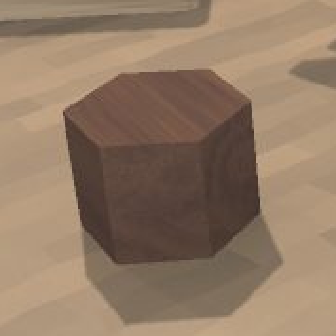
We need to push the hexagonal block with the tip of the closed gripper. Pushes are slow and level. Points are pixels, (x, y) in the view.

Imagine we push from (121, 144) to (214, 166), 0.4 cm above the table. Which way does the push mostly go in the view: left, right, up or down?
right

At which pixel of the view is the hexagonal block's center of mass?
(164, 163)

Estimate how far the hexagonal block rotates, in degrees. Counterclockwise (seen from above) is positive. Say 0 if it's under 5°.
-21
